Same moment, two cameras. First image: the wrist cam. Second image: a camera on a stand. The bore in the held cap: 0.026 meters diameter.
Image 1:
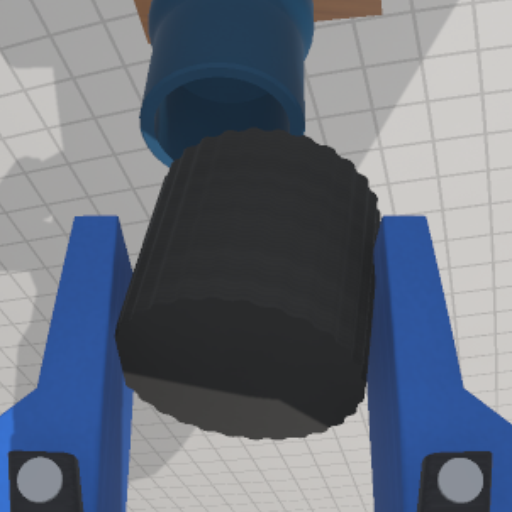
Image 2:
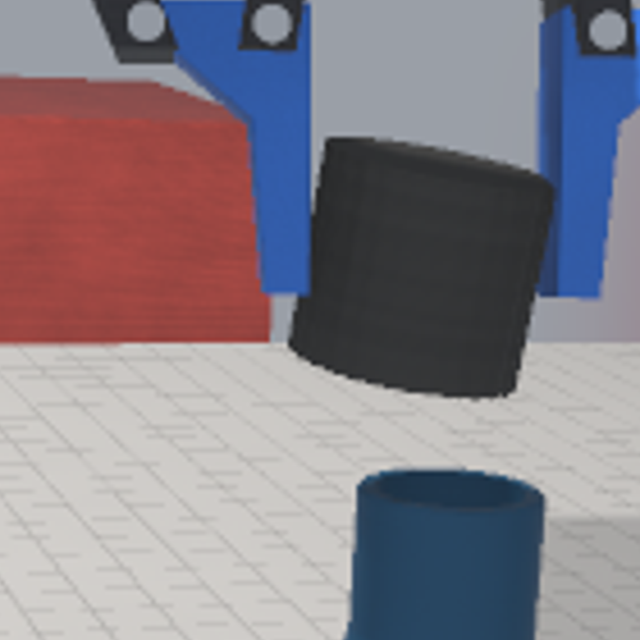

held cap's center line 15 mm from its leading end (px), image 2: x=424, y=252
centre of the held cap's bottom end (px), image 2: x=402, y=366
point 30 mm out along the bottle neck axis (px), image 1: x=207, y=293
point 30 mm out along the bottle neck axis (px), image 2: x=467, y=259
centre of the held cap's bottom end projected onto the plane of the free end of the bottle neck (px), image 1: x=271, y=133
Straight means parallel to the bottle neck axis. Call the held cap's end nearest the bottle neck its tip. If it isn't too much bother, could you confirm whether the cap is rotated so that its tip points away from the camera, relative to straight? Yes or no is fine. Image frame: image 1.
Yes
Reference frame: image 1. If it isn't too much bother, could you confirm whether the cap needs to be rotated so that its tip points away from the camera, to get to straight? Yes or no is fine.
No
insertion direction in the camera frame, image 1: [0.05, -0.81, 0.58]
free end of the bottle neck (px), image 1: x=221, y=129
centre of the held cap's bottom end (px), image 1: x=269, y=212
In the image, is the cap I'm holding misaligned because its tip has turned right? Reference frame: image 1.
Yes
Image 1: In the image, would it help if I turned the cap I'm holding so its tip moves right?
No
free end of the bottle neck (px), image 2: x=451, y=488
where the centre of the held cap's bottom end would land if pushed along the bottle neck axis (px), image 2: x=394, y=485
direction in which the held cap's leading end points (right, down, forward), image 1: [0.17, -0.78, 0.60]
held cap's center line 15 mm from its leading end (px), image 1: x=252, y=299
